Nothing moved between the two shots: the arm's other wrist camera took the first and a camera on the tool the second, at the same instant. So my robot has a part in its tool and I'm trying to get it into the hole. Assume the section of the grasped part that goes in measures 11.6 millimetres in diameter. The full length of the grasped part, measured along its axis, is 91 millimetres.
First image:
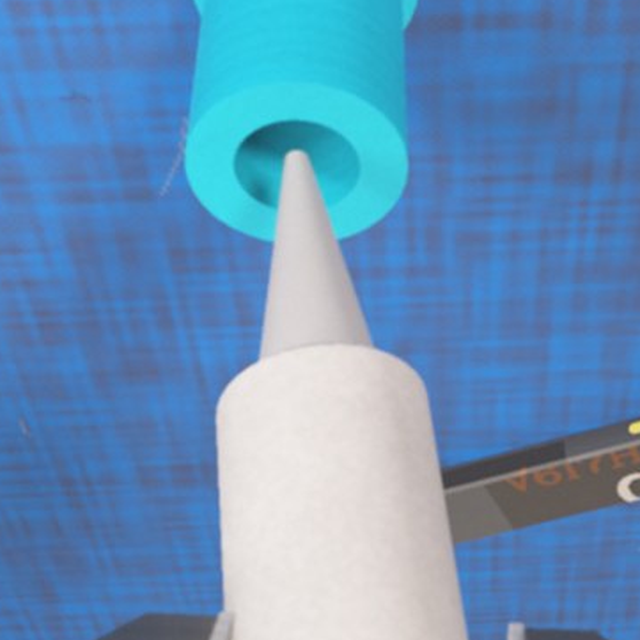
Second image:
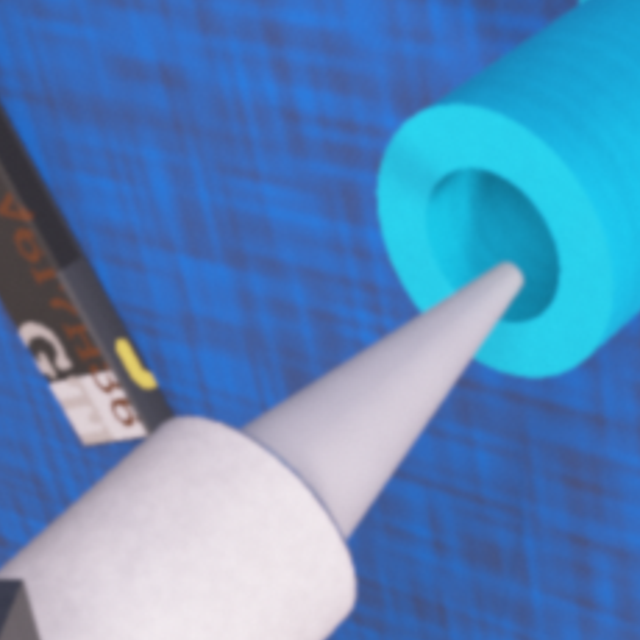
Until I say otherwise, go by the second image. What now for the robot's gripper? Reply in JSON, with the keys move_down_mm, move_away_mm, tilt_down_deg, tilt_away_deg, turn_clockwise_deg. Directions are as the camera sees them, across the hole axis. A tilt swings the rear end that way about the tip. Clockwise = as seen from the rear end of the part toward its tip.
{"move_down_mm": -2.6, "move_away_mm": 2.6, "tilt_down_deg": -4, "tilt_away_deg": -4, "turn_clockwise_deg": 0}
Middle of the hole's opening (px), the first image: [297, 167]
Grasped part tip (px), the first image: [296, 159]
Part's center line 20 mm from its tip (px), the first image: [312, 311]
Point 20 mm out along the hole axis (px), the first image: [290, 315]
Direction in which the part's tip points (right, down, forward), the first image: [-0.15, -0.74, 0.65]
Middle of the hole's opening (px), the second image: [491, 247]
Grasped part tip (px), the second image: [510, 275]
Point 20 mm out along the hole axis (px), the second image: [331, 371]
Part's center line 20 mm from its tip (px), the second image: [351, 428]
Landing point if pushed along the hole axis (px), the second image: [529, 259]
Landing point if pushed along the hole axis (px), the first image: [297, 141]
